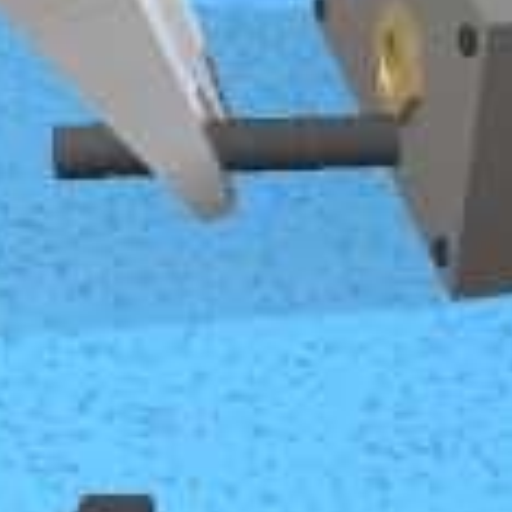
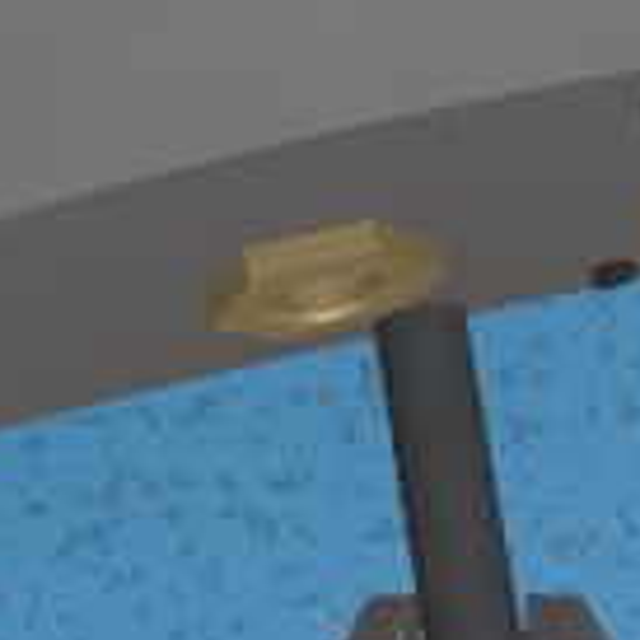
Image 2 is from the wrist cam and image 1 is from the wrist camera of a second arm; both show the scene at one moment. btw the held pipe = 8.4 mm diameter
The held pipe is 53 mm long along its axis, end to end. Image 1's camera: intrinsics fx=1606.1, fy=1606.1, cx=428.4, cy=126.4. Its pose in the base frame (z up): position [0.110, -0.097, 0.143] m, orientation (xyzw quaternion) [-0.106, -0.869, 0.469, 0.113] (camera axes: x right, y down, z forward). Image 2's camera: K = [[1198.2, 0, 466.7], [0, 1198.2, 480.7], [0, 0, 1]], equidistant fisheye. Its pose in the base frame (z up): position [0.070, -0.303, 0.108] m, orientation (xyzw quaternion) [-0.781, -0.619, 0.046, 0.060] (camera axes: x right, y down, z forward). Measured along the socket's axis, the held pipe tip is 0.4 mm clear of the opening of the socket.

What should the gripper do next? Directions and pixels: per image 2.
Swing the held pipe's tail end 3.6° right, pivoting on its tip. Move the held pipe 7.4 mm left and 9.6 mm closer to the camera. Then slide it straight in.
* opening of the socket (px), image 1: (389, 64)
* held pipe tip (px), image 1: (394, 140)
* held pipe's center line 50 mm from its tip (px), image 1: (73, 151)
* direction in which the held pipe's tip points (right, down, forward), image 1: [0.97, -0.03, 0.25]
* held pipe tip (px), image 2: (419, 318)
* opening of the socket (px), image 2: (327, 300)
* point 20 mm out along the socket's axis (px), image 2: (379, 536)
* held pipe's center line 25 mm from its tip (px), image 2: (465, 592)
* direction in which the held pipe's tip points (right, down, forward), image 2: [-0.17, -0.97, 0.16]
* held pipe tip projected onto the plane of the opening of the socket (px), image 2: (418, 314)
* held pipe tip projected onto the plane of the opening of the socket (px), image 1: (396, 139)
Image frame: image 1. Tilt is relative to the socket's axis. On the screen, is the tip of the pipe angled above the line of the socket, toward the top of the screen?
No
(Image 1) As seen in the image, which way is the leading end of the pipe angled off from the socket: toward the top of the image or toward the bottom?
bottom
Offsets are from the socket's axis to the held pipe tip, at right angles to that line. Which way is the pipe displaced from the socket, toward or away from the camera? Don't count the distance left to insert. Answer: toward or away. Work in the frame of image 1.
toward
